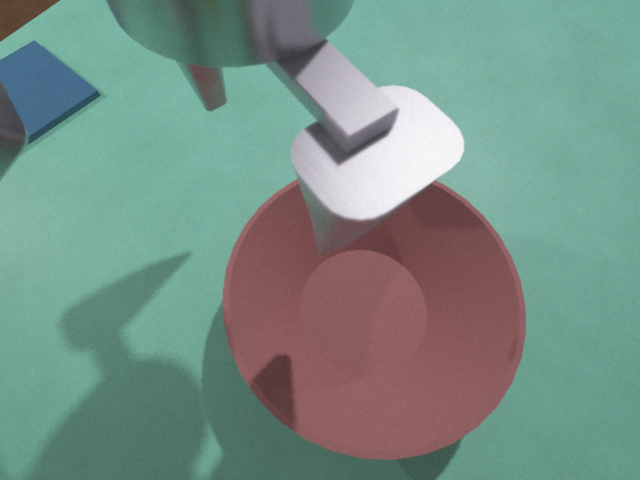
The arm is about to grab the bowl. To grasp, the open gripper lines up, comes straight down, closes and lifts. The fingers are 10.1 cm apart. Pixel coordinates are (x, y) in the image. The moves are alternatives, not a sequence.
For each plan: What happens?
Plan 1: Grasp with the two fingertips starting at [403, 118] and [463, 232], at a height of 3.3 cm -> A finger hits the bowl on the way in.
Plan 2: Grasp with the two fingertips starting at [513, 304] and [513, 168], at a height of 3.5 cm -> A finger hits the bowl on the way in.
